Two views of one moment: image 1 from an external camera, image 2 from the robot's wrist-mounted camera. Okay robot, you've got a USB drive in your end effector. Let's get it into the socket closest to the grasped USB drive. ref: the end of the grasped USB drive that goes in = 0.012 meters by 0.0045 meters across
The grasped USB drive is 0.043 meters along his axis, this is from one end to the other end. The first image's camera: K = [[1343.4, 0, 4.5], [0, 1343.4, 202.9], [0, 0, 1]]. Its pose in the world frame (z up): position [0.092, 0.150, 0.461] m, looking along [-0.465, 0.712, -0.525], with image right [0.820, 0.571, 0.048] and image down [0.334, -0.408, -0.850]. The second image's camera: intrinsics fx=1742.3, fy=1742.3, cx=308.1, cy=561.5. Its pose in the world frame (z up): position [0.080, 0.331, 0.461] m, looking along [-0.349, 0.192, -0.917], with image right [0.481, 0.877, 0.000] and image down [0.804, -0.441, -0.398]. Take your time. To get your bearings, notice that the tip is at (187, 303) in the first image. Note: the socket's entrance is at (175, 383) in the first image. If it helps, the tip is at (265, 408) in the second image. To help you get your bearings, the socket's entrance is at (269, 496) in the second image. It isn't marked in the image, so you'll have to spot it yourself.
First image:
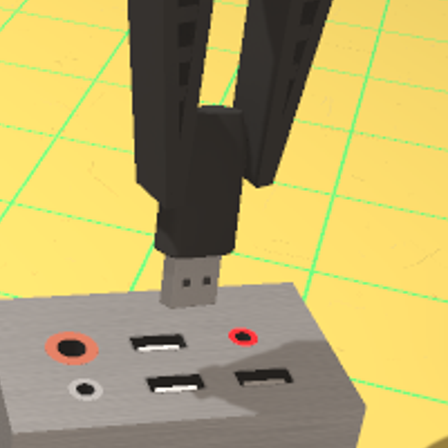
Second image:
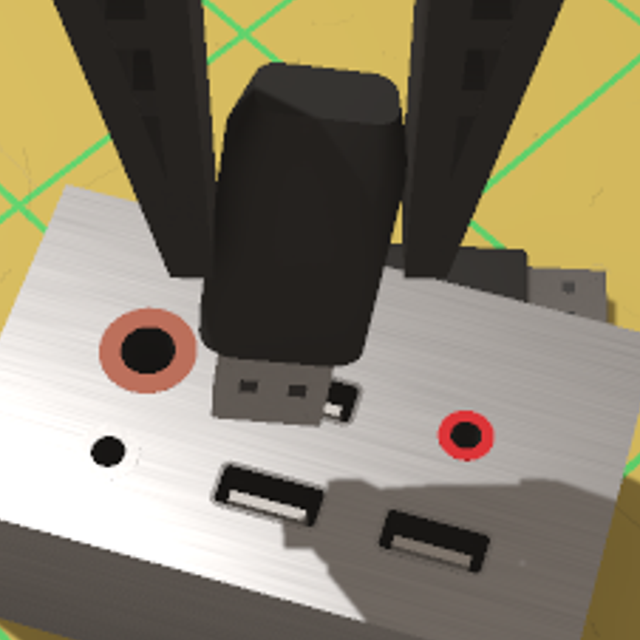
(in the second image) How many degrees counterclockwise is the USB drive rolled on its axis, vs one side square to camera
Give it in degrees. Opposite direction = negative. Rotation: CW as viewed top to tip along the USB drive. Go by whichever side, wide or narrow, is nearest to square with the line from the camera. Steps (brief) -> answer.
Across its tip, its midline runs from (211, 404) to (319, 413)
Square to the camera, that would run from (212, 398) to (319, 419)
So it's rolled about 8° counterclockwise
Answer: +8

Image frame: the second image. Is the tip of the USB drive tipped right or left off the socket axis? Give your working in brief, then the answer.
Tip at (265, 408)
30 mm back along its center line: (306, 200)
If it were straight, that would be at (258, 256)
The difference has a component of 51.0 px right
At about 10.49 px/mm, that's 51.0 / 10.49 = 4.9 mm
Its top leans asin(4.9 / 30) = 9° that way, so its tip points left
Answer: left

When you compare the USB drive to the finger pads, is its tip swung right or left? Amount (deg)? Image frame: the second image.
left, 9 degrees

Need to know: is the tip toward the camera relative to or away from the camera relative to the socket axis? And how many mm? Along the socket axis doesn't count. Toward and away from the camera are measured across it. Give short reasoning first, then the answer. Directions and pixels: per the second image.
The second image: tip at (265, 408), socket at (269, 496)
The first image: tip at (187, 303), socket at (175, 383)
Let g be the gap along the axis, d the offset away from the second image's camera, and s the offset to the right in the second image
s ≈ 0.1 mm
In the second image it looks 9.6 mm out along the axis: 0.43 g + 0.9 d = 9.6
In the first image it looks 17.3 mm out along the axis: 0.78 g + 0.47 d + 0.41 s = 17.3
Solving: g = 22.0 mm, d = 0.1 mm
Answer: away, 0.1 mm

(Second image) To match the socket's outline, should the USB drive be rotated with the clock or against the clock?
with

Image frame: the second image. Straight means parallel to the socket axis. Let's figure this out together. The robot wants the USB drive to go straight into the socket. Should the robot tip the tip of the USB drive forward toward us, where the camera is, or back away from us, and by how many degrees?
Back away from us, 13 degrees.

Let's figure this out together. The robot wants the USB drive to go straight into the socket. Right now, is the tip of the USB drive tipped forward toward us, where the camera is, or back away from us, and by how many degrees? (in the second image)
Forward toward us, 13 degrees.

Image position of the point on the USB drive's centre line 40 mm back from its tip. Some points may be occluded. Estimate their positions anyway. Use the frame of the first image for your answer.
(208, 122)

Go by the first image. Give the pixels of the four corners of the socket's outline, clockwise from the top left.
(145, 377), (199, 374), (206, 388), (151, 392)

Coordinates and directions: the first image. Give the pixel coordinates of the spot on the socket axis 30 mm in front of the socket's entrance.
(191, 273)

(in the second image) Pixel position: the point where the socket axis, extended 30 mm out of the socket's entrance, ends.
(263, 373)

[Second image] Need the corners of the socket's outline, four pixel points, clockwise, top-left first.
(226, 463), (325, 491), (313, 528), (212, 500)

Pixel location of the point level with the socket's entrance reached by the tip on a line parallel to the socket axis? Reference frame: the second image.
(270, 495)

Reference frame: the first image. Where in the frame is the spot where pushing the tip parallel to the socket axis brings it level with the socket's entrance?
(175, 383)
